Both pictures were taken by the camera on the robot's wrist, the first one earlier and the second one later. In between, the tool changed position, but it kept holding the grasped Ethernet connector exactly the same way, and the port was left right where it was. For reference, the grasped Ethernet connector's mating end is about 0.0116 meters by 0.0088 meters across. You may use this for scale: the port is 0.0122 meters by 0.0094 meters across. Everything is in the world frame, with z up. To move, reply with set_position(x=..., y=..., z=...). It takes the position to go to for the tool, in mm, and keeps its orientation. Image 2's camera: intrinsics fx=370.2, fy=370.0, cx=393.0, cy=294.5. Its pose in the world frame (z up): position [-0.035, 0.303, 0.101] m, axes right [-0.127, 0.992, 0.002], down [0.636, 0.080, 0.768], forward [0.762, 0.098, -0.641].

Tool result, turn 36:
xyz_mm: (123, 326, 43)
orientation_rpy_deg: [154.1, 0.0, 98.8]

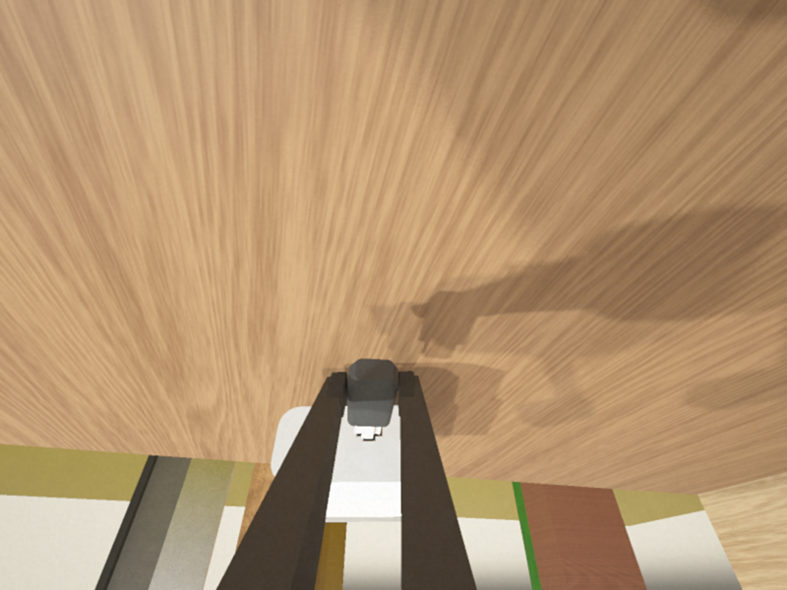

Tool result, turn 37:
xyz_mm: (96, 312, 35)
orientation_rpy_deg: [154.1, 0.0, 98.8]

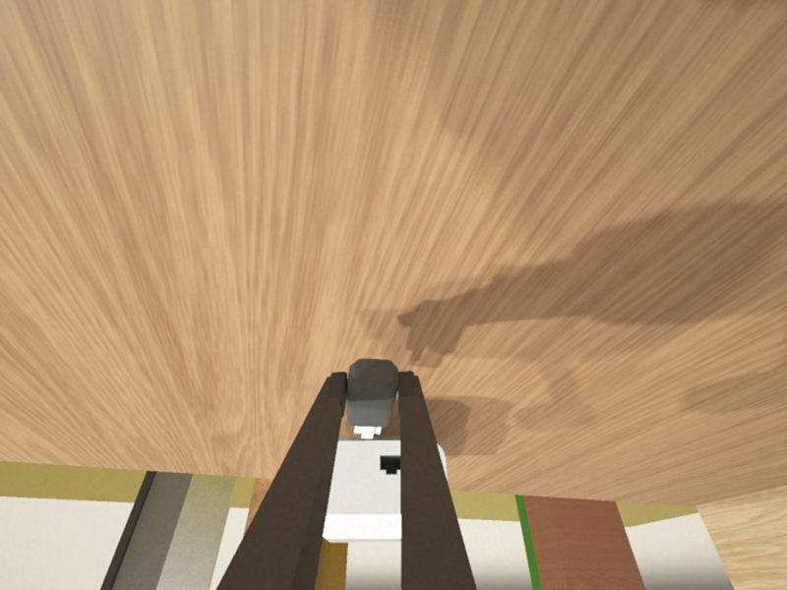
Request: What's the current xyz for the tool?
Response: (96, 312, 35)
